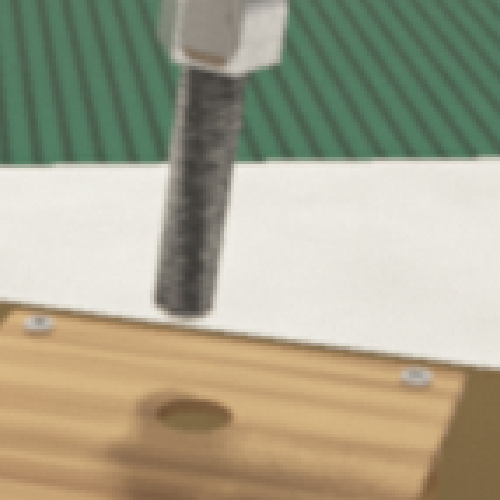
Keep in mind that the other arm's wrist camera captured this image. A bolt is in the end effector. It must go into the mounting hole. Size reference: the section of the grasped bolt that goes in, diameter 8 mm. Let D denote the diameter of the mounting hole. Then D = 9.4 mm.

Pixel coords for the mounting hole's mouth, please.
[194, 414]
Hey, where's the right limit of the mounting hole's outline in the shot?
[233, 415]
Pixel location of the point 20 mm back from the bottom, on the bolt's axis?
[202, 158]
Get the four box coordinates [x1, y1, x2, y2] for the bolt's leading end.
[151, 290, 213, 321]
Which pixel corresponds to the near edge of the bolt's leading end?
[181, 321]
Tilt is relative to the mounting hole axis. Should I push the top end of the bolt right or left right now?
Left
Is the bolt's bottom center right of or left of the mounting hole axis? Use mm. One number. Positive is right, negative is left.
-1.8
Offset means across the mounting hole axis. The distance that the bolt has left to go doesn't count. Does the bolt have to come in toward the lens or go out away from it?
in
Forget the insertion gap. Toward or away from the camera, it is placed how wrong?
Too far away from the camera
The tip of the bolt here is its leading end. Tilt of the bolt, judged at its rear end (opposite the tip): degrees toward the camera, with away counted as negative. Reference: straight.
6°
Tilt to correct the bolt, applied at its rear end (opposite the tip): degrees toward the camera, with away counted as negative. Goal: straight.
-6°
